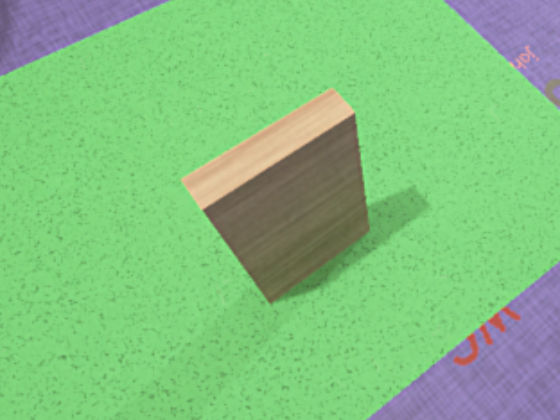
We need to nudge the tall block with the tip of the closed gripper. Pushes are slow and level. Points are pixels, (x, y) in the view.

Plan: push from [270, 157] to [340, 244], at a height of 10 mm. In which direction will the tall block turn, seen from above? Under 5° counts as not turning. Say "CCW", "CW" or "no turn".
CW

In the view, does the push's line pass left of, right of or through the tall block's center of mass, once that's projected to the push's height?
Right of it

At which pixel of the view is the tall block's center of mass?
[296, 211]
